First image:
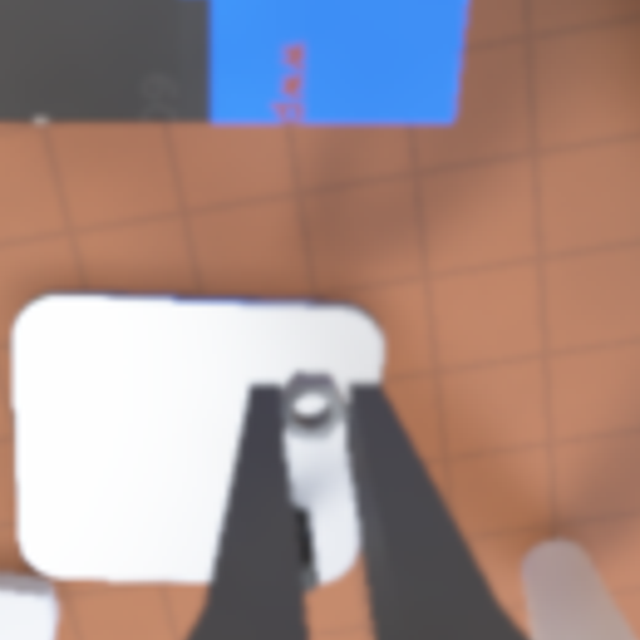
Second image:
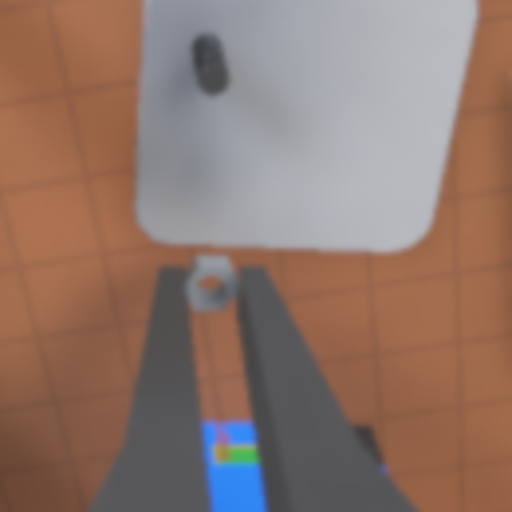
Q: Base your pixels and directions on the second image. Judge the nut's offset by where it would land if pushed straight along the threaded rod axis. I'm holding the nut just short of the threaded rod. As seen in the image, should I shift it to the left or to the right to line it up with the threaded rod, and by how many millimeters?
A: To the right, 6.8 mm

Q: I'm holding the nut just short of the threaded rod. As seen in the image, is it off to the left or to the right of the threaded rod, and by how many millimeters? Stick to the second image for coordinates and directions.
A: To the left, 6.8 mm

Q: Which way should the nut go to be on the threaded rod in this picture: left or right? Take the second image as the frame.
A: right

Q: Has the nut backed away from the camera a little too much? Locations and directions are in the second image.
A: Yes
